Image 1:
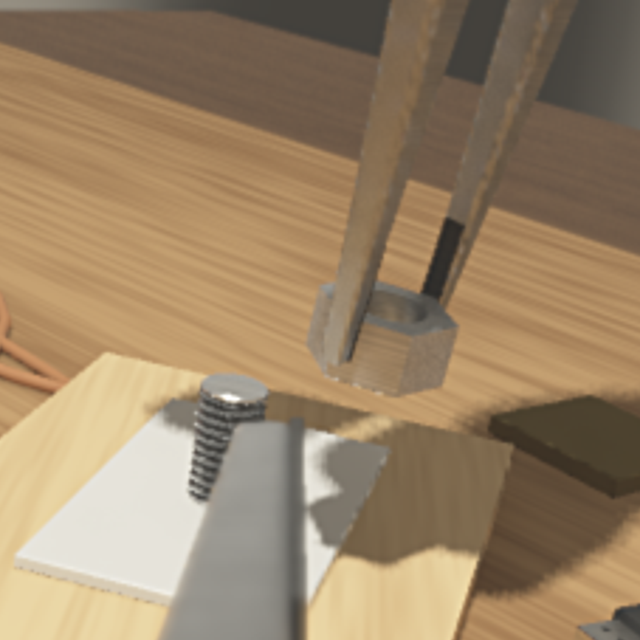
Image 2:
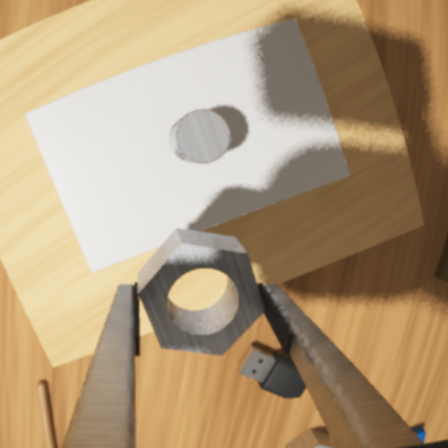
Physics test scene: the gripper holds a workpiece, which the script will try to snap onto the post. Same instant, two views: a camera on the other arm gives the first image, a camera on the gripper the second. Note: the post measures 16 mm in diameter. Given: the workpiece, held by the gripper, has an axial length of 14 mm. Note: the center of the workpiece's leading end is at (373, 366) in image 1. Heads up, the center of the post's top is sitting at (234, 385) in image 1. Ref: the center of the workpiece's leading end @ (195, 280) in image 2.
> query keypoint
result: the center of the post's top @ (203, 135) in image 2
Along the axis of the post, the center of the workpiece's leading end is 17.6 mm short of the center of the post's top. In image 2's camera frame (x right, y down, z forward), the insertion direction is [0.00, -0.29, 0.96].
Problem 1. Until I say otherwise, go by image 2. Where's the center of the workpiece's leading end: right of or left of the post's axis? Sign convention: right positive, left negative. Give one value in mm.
-3.8
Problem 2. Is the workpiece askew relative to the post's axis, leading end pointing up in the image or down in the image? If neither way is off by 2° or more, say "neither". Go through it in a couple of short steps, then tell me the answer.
Leading end at (195, 280)
10 mm back along its center line: (201, 296)
If it were straight, that would be at (201, 292)
The difference has a component of 3.9 px down in the image
At about 4.15 px/mm, that's 3.9 / 4.15 = 0.9 mm
Its tail end leans asin(0.9 / 10) = 5° that way, so its leading end points up in the image
Final answer: up
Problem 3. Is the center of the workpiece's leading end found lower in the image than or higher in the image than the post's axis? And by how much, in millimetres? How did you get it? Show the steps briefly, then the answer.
Leading end at (195, 280), post at (203, 135)
Gap along the axis ≈ 17.6 mm
Pushed straight on, it lands at (187, 264)
Its miss has a component of 129.4 px down in the image
Scale that way ≈ 3.54 px/mm
Offset = 129.4 / 3.54 = 36.6 mm
Final answer: 36.6 mm lower
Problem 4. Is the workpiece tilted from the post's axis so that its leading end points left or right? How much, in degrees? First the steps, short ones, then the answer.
Leading end at (195, 280)
10 mm back along its center line: (201, 296)
If it were straight, that would be at (201, 292)
The difference has a component of 0.1 px left
At about 4.28 px/mm, that's 0.1 / 4.28 = 0.0 mm
Its tail end leans asin(0.0 / 10) = 0° that way
Final answer: 0°
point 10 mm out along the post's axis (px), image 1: (240, 343)
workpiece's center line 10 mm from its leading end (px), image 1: (384, 322)
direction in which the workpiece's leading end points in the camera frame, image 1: [-0.21, 0.87, 0.44]
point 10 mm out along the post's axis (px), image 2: (209, 134)
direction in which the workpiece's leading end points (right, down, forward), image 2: [0.00, -0.38, 0.93]
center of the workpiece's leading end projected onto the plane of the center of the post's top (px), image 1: (359, 444)
